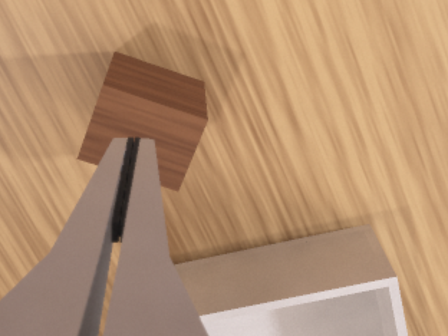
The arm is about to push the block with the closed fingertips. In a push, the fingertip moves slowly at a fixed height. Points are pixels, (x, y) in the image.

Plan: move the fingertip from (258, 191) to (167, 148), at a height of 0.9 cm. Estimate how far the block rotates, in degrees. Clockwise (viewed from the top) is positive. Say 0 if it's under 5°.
17
